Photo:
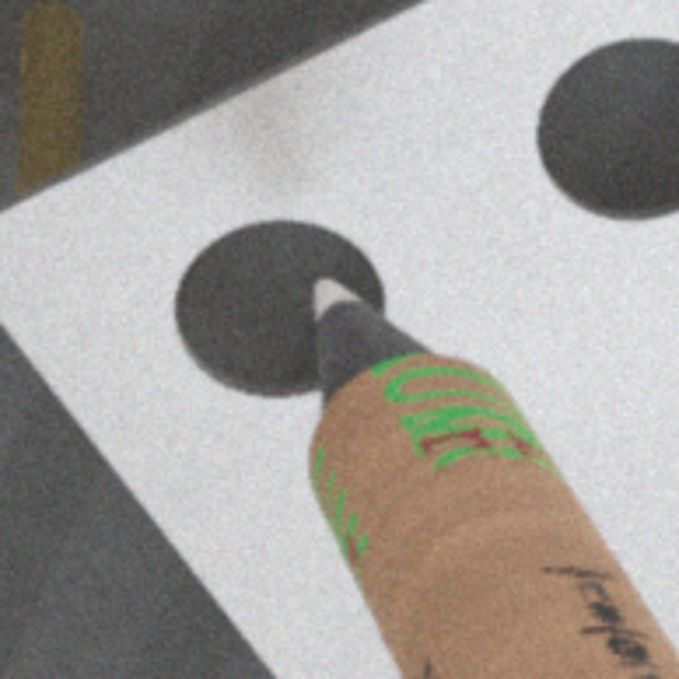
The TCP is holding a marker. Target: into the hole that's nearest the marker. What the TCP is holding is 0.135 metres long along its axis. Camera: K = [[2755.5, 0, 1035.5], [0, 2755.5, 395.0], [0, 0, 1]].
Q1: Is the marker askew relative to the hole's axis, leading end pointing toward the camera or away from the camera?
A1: Away
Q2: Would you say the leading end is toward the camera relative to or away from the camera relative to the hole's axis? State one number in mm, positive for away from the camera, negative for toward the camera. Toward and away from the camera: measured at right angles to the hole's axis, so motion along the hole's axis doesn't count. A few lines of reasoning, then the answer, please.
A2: Leading end at (325, 288), hole at (281, 310)
Gap along the axis ≈ 8.3 mm
Pushed straight in, it lands at (317, 236)
Its miss has a component of 69.6 px toward the camera
Scale that way ≈ 11.11 px/mm
Offset = 69.6 / 11.11 = 6.3 mm
=> -6.3
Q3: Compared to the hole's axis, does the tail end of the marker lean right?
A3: Yes
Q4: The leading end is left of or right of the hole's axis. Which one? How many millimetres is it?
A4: 3.5 mm right
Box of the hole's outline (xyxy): [173, 219, 386, 398]
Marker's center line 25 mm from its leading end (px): (405, 431)
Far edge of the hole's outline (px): (293, 397)
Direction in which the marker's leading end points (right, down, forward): [-0.43, -0.43, 0.80]
